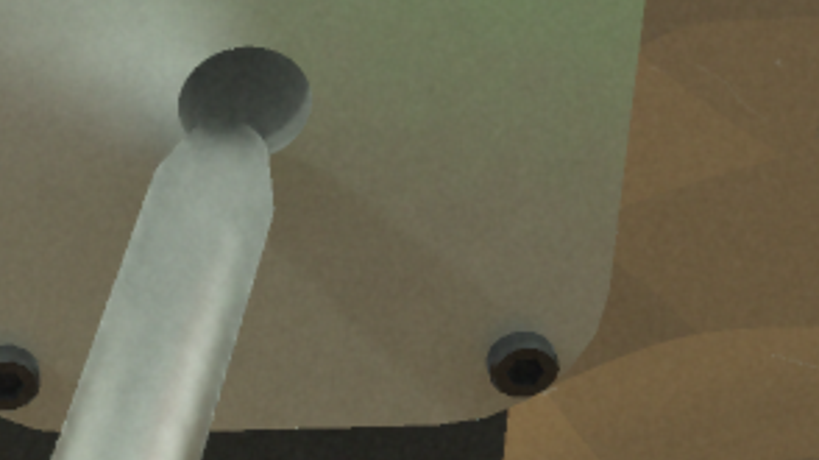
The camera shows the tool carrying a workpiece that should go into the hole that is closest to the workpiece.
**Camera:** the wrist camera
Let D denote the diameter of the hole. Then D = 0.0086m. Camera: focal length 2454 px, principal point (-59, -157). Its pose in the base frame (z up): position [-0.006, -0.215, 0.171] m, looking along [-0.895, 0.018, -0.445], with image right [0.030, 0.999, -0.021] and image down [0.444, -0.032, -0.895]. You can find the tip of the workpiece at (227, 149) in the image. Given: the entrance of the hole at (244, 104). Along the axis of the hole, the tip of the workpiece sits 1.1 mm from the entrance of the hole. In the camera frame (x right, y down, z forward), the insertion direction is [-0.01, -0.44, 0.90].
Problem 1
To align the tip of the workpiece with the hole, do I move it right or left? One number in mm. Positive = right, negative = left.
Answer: 1.7
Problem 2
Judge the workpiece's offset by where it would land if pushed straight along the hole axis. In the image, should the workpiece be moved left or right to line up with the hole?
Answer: Right
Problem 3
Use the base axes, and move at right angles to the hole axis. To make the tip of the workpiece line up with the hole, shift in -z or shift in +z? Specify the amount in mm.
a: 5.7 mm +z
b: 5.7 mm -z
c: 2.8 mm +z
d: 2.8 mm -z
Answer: c
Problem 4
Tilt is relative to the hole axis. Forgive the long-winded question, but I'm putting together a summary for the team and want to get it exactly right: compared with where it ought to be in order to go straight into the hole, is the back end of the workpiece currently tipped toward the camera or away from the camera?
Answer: Away
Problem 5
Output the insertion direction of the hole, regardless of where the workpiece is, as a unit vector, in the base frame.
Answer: [-1.00, 0.02, 0.00]
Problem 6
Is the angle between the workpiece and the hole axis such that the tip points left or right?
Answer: Right
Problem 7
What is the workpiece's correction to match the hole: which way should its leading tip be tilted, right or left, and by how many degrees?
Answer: Left, 19.8 degrees
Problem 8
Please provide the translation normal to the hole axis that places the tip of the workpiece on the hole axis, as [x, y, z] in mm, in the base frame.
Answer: [0.0, 1.1, 2.8]
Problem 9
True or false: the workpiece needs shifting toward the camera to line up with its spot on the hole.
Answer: True
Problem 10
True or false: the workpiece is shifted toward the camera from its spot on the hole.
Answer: False
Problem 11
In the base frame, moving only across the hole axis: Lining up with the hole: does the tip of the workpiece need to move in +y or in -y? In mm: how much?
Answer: +y, 1.1 mm
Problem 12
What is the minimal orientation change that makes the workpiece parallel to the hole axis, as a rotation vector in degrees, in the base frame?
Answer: [0, -8, 19]
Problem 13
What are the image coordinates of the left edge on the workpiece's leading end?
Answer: (188, 149)
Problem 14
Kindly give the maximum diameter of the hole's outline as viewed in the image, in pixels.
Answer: 134 px
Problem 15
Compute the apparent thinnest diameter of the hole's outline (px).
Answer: 112 px
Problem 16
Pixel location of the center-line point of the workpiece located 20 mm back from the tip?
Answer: (155, 370)
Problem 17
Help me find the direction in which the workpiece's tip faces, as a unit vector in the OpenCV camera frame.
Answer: [0.30, -0.54, 0.78]
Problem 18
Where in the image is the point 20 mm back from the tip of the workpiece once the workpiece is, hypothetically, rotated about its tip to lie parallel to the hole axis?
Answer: (269, 344)
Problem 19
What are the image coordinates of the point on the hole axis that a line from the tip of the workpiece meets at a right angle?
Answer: (246, 112)
